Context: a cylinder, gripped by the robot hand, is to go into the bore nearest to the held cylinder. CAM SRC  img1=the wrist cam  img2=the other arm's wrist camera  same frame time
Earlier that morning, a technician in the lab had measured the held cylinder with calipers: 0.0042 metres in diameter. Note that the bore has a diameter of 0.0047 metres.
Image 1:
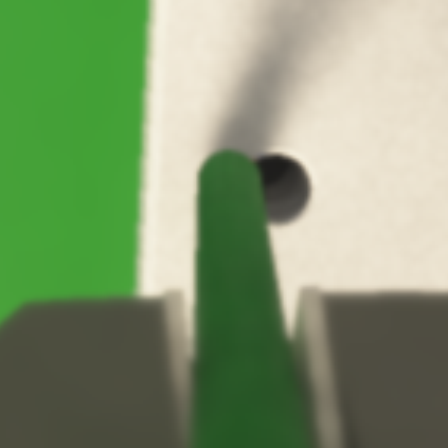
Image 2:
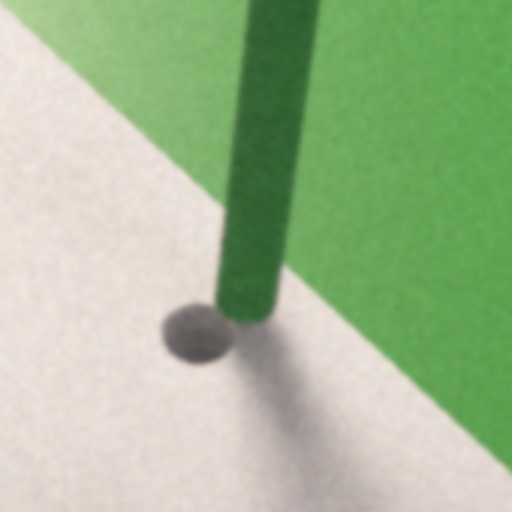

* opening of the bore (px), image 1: (277, 188)
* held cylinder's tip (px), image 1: (228, 180)
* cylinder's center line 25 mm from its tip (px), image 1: (234, 262)
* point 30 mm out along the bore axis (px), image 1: (335, 292)
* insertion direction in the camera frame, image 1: [0.05, -0.05, 1.00]
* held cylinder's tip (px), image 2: (245, 300)
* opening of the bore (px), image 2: (199, 334)
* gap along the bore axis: 1.4 mm
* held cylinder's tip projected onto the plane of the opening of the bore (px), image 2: (244, 314)
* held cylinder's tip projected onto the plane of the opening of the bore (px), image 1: (226, 177)
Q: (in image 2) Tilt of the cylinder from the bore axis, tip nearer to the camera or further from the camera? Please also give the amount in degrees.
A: 2° nearer
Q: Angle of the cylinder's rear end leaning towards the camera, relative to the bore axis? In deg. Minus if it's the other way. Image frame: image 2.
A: -2
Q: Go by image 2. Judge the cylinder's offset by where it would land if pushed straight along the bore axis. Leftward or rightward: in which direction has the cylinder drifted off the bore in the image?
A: Rightward
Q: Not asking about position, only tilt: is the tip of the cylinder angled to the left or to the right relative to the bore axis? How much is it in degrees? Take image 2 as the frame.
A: 2° left
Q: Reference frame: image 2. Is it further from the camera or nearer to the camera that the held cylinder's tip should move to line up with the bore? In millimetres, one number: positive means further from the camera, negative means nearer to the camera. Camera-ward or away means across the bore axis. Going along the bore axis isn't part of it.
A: -1.9
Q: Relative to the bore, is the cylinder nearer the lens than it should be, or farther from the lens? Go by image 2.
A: Farther
